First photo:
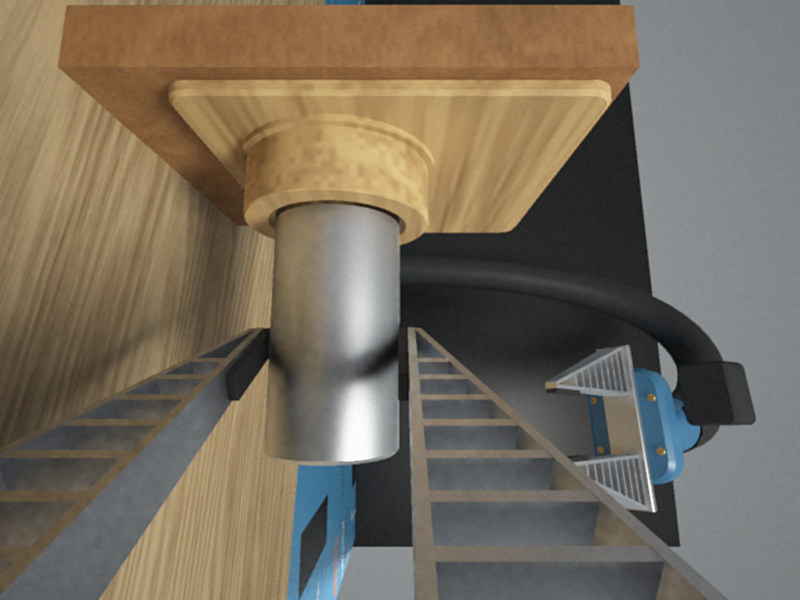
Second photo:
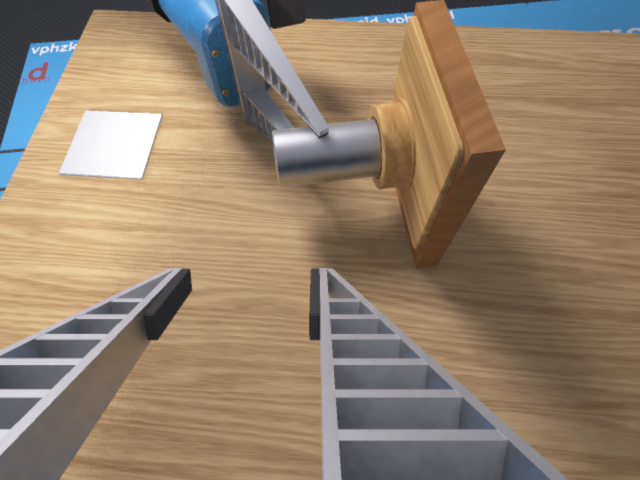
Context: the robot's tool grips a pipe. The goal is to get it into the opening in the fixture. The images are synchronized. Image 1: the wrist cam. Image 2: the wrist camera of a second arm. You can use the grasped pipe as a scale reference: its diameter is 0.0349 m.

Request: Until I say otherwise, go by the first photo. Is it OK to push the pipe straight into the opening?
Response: Yes. It's lined up and straight, so push it straight in.
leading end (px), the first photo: [338, 227]
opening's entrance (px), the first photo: [338, 226]
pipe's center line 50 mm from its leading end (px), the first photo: [334, 405]
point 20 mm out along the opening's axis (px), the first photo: [336, 295]
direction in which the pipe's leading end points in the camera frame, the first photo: [0.00, -0.99, 0.16]
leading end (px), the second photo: [374, 148]
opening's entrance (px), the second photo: [375, 148]
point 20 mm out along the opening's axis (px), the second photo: [343, 151]
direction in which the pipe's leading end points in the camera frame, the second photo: [0.99, -0.12, 0.04]
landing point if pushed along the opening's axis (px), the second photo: [375, 148]
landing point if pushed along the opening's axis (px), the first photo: [338, 226]
